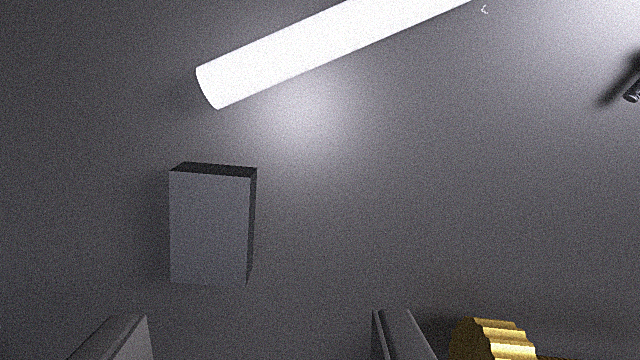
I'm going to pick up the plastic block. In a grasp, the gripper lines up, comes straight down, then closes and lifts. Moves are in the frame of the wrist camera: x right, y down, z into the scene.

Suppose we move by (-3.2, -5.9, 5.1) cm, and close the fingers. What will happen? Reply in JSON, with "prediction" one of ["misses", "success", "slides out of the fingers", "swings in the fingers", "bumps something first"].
{"prediction": "success"}

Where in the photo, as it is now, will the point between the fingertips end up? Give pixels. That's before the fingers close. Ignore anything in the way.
(207, 154)

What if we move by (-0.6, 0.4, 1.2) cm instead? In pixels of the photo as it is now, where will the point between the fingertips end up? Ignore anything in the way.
(250, 335)
